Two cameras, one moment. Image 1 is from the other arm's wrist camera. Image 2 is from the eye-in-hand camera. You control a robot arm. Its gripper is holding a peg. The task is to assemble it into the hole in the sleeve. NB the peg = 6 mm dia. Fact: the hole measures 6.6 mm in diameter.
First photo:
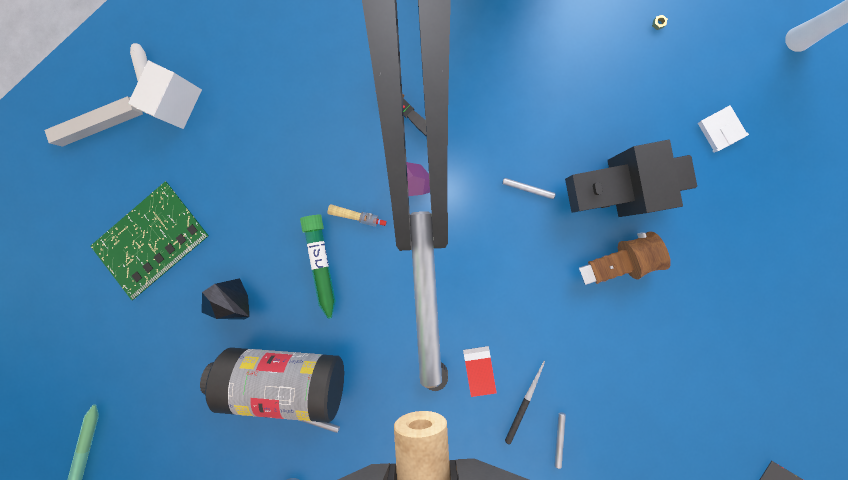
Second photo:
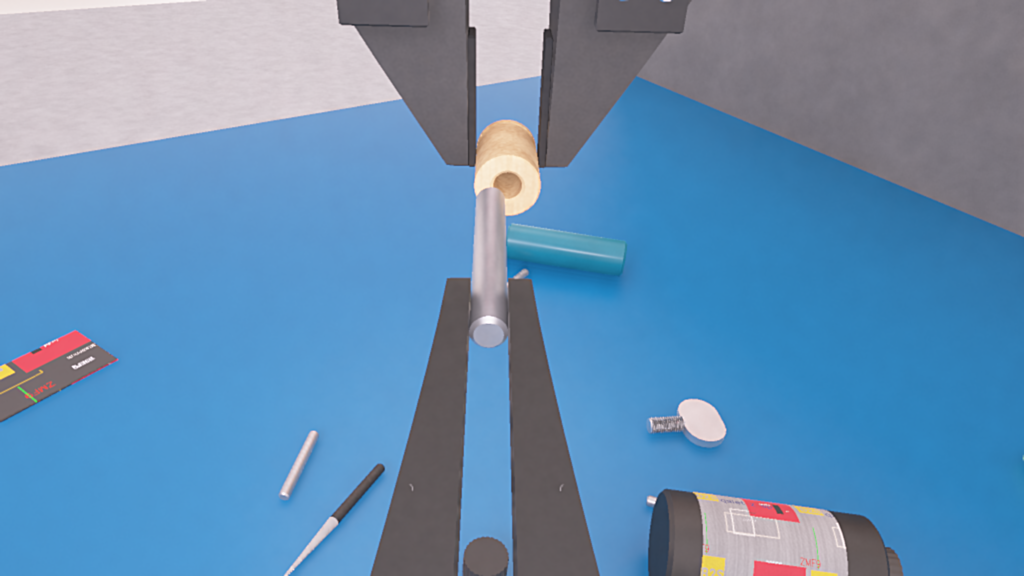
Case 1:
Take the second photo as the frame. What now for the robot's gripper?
Move the peg 4 mm right and 3 mm farther from the camera. Then guide it straight in.
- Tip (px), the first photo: [431, 384]
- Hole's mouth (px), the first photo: [420, 422]
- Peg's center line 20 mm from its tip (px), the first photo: [426, 311]
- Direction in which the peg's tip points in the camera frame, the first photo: [0.06, 1.00, 0.01]
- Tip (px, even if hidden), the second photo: [490, 198]
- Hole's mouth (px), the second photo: [507, 187]
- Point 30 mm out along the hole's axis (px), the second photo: [509, 254]
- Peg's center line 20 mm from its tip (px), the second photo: [489, 246]
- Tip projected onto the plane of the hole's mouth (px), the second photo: [490, 176]
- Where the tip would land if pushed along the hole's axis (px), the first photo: [433, 425]
